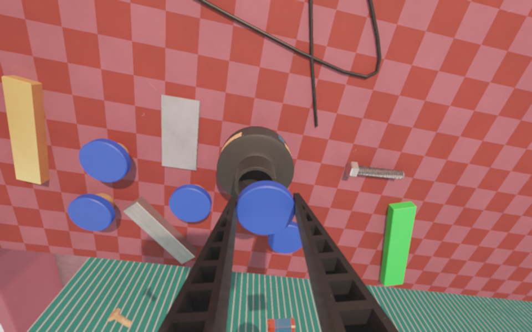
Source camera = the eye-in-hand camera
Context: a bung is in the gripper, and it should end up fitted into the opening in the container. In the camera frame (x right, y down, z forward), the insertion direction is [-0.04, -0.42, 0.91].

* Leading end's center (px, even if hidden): (264, 193)
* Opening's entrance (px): (255, 186)
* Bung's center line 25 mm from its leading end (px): (265, 211)
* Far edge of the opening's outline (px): (256, 201)
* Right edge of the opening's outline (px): (273, 185)
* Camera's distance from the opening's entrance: 20.2 cm
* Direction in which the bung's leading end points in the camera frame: [-0.04, -0.42, 0.91]
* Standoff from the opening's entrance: 11.1 mm
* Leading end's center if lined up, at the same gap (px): (255, 193)
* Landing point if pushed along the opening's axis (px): (264, 186)

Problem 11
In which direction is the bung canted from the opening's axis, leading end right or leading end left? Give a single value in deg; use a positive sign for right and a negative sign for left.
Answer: 0.0

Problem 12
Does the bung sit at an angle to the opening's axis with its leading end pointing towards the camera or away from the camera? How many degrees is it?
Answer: 0.0 degrees

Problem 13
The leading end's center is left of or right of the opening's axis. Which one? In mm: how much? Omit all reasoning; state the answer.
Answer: Right, 7.5 mm
